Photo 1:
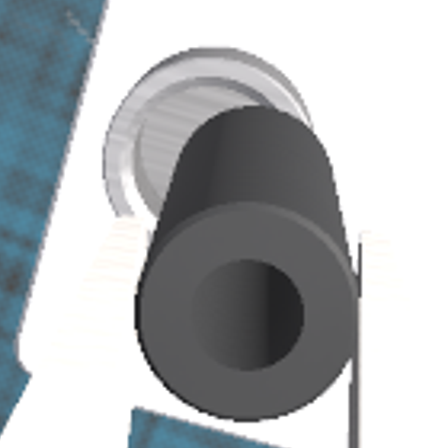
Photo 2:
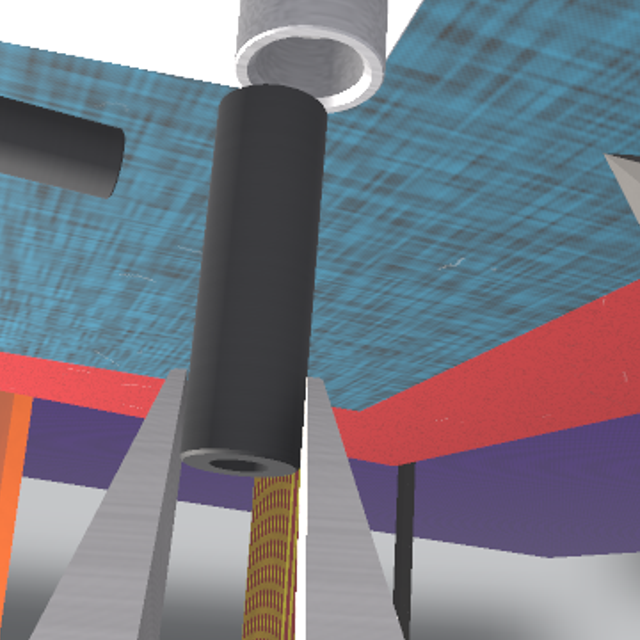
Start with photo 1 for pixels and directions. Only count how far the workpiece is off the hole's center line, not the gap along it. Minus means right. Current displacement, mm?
-6 mm
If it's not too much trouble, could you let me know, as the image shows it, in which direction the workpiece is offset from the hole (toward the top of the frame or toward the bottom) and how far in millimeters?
Toward the bottom of the frame, 1 mm
